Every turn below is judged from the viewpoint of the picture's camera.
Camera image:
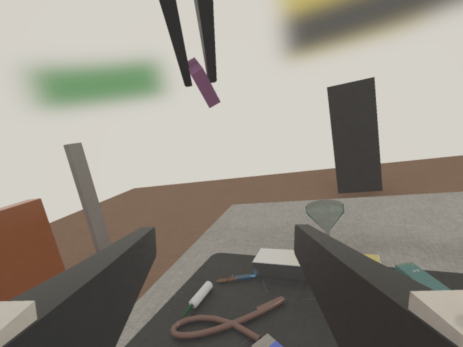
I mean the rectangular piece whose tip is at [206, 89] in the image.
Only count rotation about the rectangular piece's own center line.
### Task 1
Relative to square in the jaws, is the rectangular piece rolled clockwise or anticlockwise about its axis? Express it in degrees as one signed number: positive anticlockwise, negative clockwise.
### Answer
+19.6
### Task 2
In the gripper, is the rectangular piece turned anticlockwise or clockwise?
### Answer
anticlockwise
